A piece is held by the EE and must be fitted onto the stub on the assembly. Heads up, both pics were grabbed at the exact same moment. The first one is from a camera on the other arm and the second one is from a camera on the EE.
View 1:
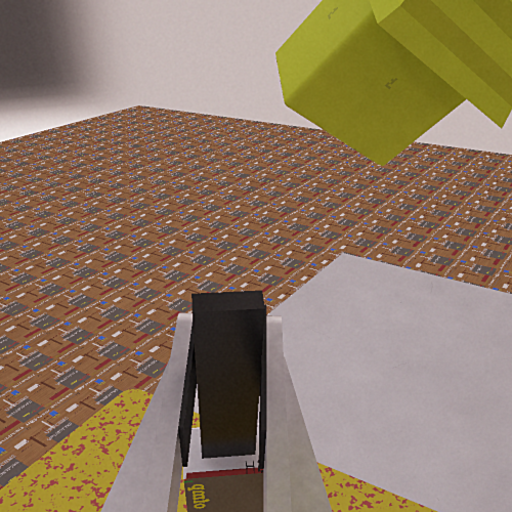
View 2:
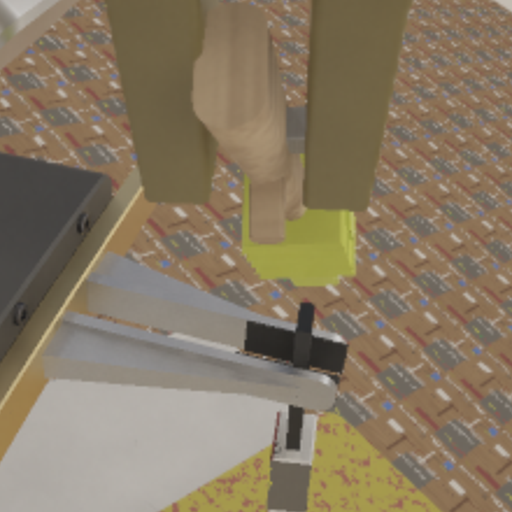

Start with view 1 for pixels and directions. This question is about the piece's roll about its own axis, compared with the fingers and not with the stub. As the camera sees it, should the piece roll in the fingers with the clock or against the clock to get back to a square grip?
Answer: with the clock
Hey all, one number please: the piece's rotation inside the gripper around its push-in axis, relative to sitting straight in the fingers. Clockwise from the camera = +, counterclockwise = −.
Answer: -2.3°
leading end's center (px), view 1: (329, 112)
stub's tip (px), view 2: (305, 317)
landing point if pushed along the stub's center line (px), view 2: (306, 352)
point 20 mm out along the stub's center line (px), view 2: (312, 239)
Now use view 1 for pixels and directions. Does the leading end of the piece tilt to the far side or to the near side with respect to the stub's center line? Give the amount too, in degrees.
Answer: 3.5° to the far side
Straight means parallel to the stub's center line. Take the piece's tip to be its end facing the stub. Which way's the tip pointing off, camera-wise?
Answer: Away from the camera.
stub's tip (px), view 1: (227, 300)
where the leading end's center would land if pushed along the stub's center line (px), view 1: (305, 290)
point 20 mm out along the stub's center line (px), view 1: (227, 170)
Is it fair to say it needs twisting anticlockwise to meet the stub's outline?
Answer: No
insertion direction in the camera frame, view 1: [-0.04, 0.70, 0.72]
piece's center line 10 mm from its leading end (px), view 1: (407, 39)
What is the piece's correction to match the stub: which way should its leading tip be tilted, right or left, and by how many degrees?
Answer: Right, 37.4 degrees
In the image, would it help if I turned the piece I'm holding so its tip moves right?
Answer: Yes
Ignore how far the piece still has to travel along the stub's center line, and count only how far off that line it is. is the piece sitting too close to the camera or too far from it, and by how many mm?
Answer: too far from the camera, 2.8 mm
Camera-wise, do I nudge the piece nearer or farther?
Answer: nearer
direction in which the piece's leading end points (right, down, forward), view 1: [-0.63, 0.48, 0.61]
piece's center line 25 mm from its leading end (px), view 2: (294, 200)
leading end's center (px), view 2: (316, 248)
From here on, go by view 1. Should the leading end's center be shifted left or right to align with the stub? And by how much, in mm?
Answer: 10.1 mm left
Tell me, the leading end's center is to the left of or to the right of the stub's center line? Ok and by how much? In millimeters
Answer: 10.1 mm right
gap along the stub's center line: 25.7 mm
